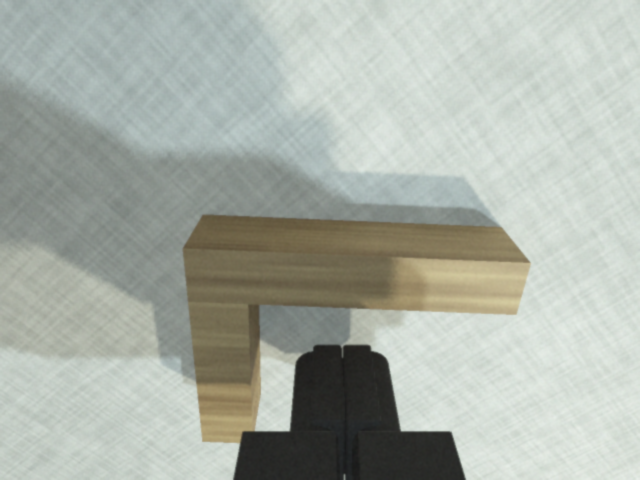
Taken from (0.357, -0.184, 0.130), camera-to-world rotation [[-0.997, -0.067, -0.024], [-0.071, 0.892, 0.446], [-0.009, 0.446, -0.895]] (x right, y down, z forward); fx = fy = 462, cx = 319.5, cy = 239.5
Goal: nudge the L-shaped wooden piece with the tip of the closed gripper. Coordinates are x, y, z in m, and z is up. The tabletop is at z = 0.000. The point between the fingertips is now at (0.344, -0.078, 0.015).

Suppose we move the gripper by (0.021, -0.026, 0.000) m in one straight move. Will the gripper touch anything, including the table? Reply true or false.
true

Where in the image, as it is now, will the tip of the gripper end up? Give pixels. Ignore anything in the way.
(278, 304)

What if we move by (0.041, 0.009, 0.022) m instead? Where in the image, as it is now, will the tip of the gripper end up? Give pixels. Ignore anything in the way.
(200, 445)

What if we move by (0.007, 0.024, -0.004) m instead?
(316, 418)

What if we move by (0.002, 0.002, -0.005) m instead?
(334, 367)

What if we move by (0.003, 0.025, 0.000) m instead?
(326, 428)
